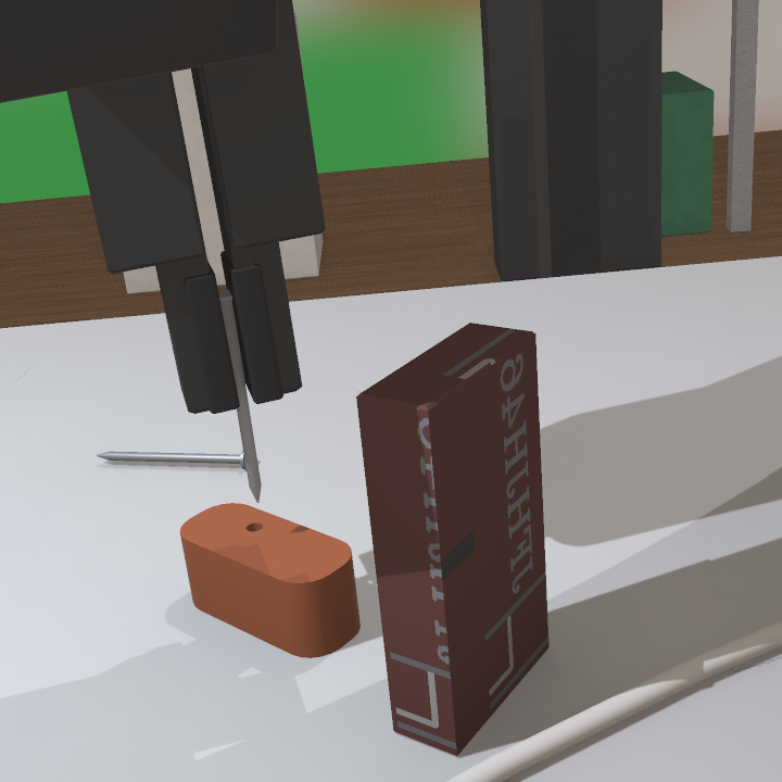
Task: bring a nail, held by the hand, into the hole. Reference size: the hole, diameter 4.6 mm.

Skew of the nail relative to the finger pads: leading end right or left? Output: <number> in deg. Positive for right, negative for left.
-2
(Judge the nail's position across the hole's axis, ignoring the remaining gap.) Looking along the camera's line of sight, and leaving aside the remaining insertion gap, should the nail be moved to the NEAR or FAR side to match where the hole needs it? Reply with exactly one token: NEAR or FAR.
FAR
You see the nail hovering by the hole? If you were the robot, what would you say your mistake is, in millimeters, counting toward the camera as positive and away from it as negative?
+8.6 mm
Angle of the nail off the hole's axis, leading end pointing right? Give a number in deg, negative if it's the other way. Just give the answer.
0
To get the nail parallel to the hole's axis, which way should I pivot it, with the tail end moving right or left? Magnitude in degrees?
0°
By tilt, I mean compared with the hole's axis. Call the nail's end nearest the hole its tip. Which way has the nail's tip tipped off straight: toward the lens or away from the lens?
Toward the lens, by 3°.
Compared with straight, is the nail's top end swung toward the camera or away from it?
The top end is swung away from the camera.
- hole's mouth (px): (254, 527)
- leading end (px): (257, 502)
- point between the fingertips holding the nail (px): (242, 393)
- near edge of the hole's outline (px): (255, 531)
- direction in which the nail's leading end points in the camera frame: [0.10, 0.93, 0.35]
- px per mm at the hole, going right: 3.7
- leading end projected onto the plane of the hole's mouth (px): (264, 541)
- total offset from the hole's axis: 8.8 mm
